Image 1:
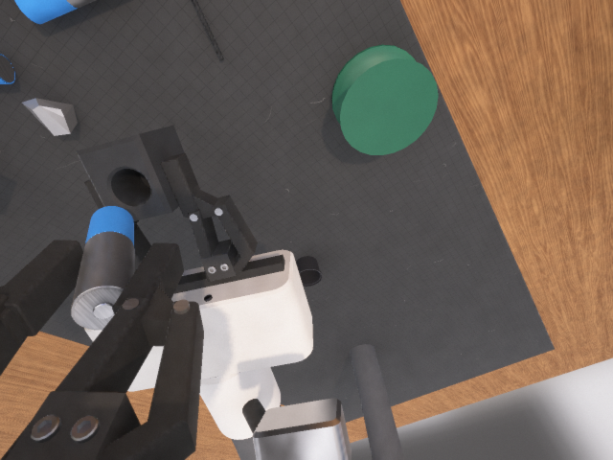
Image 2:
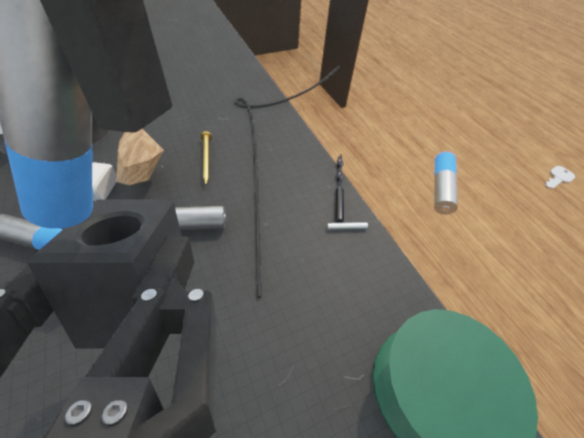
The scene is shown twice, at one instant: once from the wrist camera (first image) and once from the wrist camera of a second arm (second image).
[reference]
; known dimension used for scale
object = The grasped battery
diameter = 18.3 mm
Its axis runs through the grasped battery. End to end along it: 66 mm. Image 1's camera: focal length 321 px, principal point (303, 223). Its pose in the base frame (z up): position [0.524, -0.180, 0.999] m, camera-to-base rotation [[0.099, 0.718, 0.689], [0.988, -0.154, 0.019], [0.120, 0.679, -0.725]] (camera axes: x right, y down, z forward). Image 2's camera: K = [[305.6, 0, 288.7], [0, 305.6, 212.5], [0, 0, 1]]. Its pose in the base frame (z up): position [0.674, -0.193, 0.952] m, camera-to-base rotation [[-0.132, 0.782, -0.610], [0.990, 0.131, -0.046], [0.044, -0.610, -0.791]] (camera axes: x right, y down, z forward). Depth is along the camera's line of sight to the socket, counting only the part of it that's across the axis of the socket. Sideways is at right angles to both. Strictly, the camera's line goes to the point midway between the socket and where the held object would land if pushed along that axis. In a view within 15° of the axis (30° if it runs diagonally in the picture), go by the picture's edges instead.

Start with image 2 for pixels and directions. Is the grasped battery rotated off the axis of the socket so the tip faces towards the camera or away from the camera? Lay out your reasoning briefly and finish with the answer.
If it were straight, the grasped battery would be seen about 67° from end-on
It's seen about 43° from end-on
Its tail end leans 67 - 43 = 24° towards the camera, so its tip points away from the camera
=> Away
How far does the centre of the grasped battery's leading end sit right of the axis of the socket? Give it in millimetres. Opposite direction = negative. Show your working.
Tip at (58, 207), socket at (111, 226)
Gap along the axis ≈ 15.2 mm
Pushed straight in, it lands at (75, 245)
Its miss has a component of 39.7 px left
Scale that way ≈ 3.28 px/mm
Offset = 39.7 / 3.28 = 12.1 mm
=> -12.1
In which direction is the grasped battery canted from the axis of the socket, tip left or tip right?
Left
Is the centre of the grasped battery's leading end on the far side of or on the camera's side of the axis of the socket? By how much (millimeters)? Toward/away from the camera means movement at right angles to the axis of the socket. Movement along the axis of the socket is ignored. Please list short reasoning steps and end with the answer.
Image 2: tip at (58, 207), socket at (111, 226)
Image 1: tip at (112, 222), socket at (129, 188)
Let g be the gap along the axis, d the offset away from image 2's camera, and s the offset to the right in image 2
s ≈ -12.1 mm
In image 2 it looks 10.5 mm out along the axis: 0.88 g + 0.47 d + 0.02 s = 10.5
In image 1 it looks 10.0 mm across the axis (down is positive): -0.91 d - 0.42 s = 10.0
Solving: g = 15.1 mm, d = -5.4 mm
=> 5.4 mm to the camera's side
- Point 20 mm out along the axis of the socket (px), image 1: (107, 201)
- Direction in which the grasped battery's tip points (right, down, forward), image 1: [-0.43, -0.44, 0.79]
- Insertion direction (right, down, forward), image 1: [0.01, -0.38, 0.92]
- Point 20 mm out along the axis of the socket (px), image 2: (93, 178)
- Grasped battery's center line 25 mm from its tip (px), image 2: (51, 143)
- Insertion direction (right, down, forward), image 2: [0.00, 0.86, 0.51]
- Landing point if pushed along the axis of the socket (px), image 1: (128, 211)
